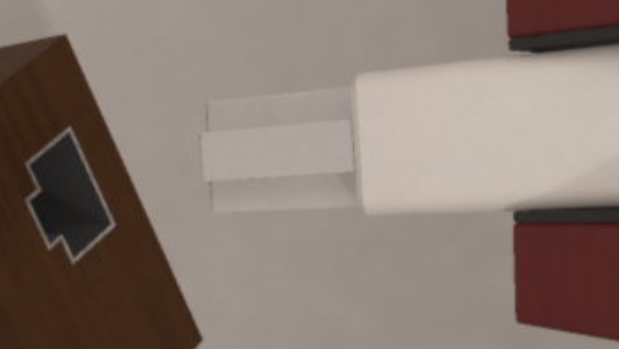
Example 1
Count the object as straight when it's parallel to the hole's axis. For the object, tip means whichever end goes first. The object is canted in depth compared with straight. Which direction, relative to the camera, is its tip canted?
Toward the camera
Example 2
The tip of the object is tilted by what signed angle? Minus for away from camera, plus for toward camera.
+18°
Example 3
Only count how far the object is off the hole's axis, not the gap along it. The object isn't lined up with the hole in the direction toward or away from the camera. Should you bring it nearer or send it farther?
Nearer
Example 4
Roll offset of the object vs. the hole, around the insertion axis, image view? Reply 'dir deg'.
cw 30
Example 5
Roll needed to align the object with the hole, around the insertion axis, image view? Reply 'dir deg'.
ccw 30
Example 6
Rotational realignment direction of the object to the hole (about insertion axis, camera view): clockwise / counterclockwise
counterclockwise
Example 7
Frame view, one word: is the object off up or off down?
up
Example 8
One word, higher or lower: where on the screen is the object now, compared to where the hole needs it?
higher
